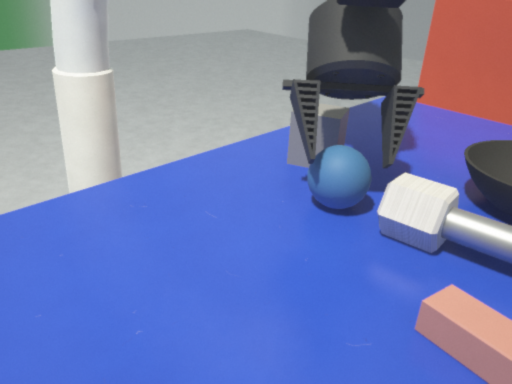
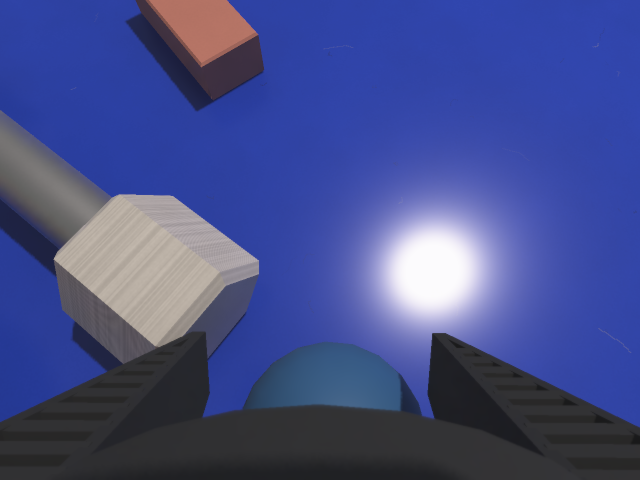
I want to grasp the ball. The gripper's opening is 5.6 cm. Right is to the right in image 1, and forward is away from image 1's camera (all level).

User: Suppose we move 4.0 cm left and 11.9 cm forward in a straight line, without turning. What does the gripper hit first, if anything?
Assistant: The block
